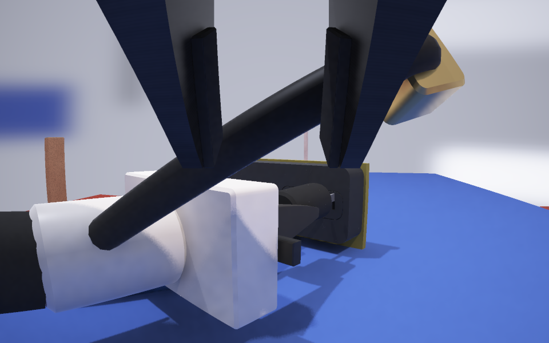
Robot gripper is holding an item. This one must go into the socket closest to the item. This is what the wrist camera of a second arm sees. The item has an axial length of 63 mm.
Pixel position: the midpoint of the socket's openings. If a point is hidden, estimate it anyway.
(327, 204)

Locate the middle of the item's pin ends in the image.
(327, 196)

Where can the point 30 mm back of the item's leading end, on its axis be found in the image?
(307, 203)

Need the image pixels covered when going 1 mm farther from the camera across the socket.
1.0

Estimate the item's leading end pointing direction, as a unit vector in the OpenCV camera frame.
[0.65, -0.11, 0.75]

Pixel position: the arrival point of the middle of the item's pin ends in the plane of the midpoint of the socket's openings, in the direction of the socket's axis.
(330, 195)

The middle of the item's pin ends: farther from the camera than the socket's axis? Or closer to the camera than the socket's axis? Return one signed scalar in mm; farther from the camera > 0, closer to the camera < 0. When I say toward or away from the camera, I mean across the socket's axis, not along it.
-5

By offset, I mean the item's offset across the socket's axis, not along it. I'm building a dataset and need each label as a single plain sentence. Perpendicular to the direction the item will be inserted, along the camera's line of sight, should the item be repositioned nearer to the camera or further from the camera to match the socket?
It should be repositioned further from the camera.

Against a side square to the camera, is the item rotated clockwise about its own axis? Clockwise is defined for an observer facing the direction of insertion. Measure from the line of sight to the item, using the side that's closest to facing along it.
yes

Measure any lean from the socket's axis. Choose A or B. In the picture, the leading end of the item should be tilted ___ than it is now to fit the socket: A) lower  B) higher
A

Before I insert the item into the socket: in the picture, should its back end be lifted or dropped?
Lifted

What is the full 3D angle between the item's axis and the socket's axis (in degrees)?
3 degrees
